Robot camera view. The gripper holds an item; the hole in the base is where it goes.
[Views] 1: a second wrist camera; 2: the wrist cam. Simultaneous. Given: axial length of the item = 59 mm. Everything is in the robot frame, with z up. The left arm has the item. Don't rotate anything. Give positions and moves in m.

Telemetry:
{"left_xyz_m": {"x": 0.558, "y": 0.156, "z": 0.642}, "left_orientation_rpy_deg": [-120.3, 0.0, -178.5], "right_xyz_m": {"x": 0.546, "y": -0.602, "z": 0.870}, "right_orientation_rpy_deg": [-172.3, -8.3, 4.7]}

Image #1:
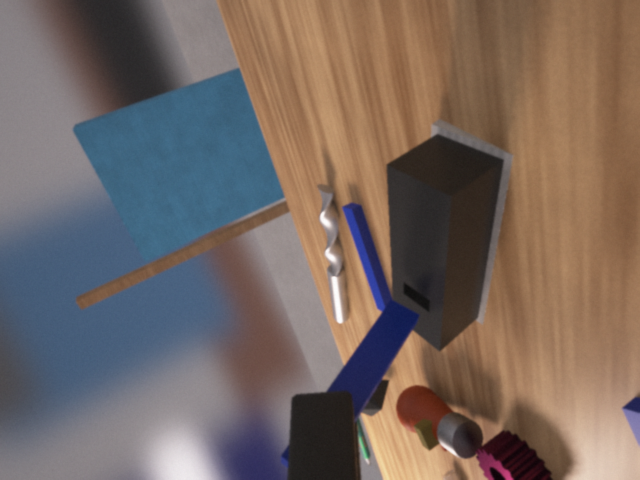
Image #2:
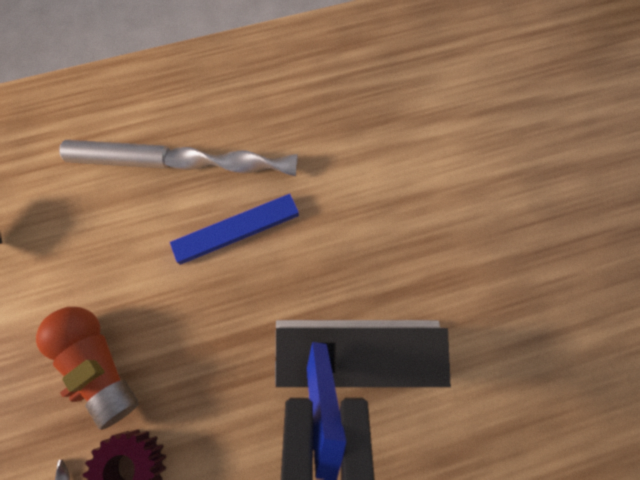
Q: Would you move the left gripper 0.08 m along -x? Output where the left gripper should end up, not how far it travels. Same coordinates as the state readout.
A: {"x": 0.478, "y": 0.156, "z": 0.642}
